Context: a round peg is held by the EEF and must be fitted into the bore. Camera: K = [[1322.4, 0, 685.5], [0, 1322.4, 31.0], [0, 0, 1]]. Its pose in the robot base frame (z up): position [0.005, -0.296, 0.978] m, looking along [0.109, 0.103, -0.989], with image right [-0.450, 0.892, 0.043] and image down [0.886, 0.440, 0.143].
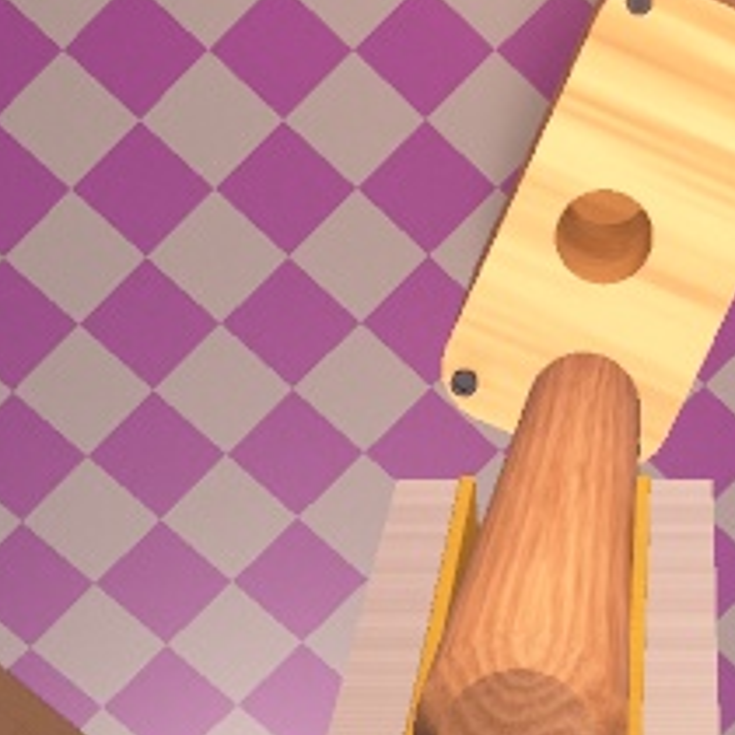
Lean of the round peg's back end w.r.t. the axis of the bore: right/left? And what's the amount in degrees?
Left, 2°
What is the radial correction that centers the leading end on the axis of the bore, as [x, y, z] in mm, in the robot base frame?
[-4.6, -0.5, 0.0]
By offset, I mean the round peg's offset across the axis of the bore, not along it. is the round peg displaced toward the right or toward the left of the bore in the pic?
toward the left
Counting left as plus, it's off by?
1.3 mm
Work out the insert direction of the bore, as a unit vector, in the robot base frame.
[0.00, 0.00, -1.00]
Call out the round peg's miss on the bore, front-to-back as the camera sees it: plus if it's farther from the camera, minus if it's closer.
+4.5 mm
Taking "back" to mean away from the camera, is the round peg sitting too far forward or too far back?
too far back
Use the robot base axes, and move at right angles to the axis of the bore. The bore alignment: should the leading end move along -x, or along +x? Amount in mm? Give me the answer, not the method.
-x, 4.6 mm
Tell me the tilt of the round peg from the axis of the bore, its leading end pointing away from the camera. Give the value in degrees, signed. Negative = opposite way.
8
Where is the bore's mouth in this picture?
[604, 237]
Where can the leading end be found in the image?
[584, 404]
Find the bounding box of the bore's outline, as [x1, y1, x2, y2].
[555, 189, 653, 284]
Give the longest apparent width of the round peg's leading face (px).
83 px
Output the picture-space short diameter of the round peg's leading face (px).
82 px
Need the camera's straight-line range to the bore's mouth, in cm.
23.5 cm
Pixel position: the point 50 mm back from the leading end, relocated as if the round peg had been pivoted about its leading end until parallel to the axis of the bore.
[566, 630]
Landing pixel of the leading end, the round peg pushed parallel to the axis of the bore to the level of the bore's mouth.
[595, 261]
